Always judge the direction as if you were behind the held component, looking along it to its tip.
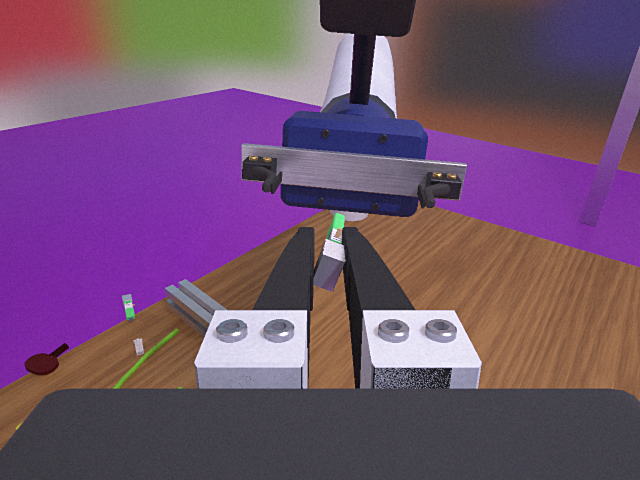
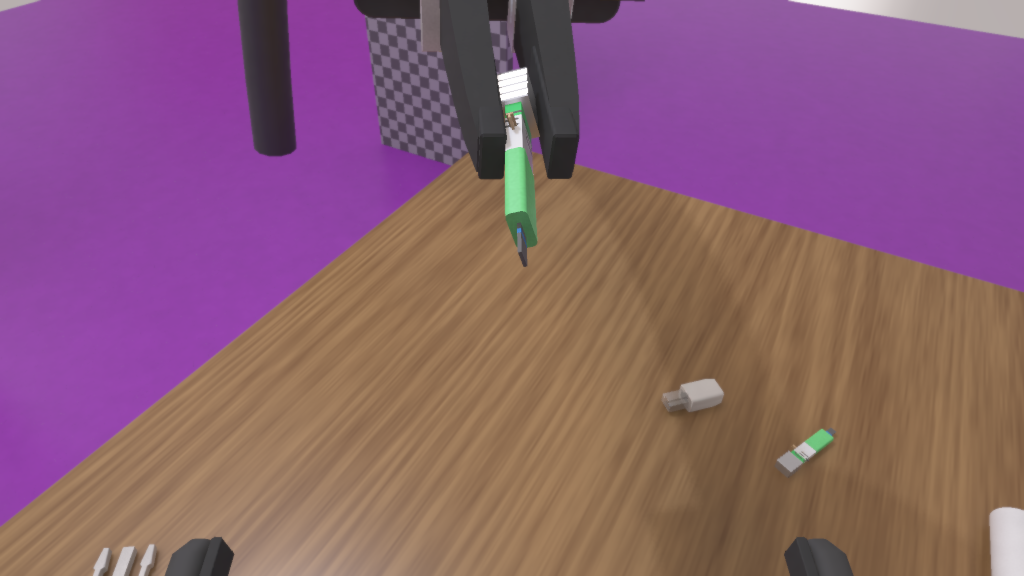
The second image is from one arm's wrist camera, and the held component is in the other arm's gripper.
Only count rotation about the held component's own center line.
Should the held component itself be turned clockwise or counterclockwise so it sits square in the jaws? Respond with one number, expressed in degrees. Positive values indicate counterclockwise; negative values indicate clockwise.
+20
